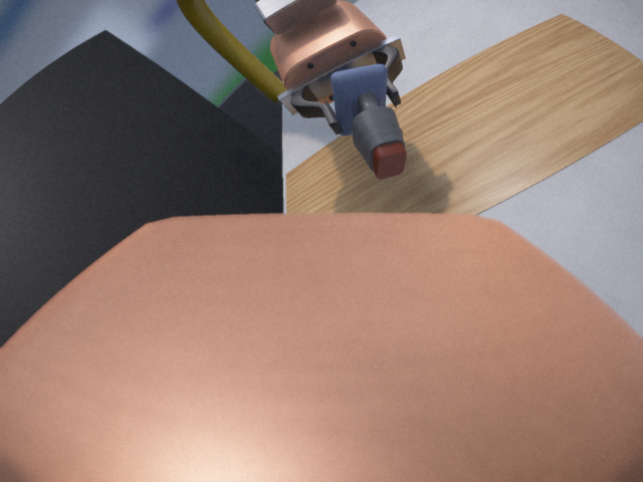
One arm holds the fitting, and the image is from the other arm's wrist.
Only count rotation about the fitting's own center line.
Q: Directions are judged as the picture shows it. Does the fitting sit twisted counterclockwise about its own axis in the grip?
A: no
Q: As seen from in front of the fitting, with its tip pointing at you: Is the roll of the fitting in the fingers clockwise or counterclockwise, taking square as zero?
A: clockwise
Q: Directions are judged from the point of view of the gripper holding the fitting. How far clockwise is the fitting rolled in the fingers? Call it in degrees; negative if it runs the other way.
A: -18
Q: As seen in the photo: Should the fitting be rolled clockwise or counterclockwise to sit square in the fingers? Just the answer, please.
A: counterclockwise
